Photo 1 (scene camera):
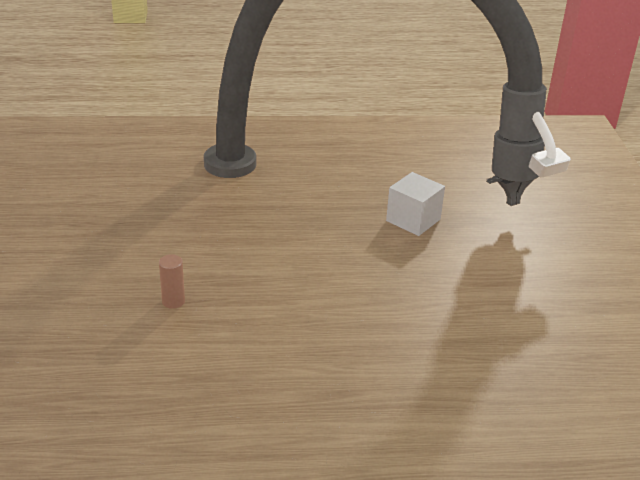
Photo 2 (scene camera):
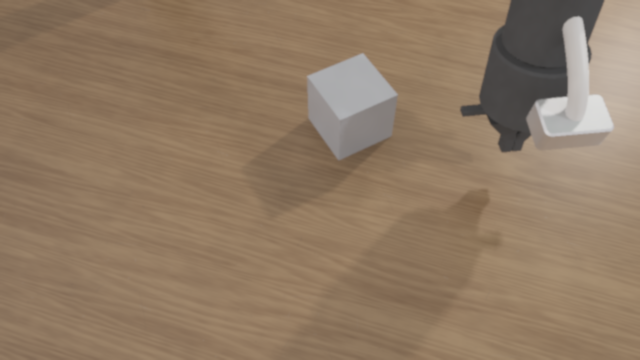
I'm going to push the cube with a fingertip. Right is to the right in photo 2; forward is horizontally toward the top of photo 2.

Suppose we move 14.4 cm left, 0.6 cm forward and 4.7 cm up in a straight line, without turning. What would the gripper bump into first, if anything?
Nothing
